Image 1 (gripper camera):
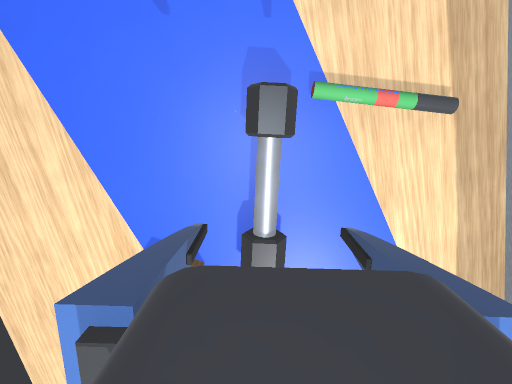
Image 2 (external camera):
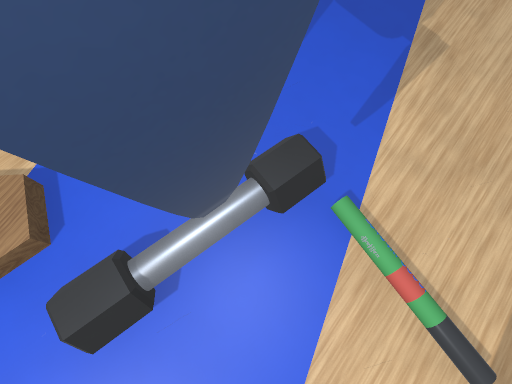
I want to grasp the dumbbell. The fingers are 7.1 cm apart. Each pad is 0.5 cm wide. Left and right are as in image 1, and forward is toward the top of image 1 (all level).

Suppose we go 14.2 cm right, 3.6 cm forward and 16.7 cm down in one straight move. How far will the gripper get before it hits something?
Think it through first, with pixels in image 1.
Path of the gripper's tip: [273, 229] to [395, 143]
Height above the table: 15.4 cm to -1.3 cm
After 20.5 cm, a finger hits the table at [424, 149].
Answer: About 20.5 cm
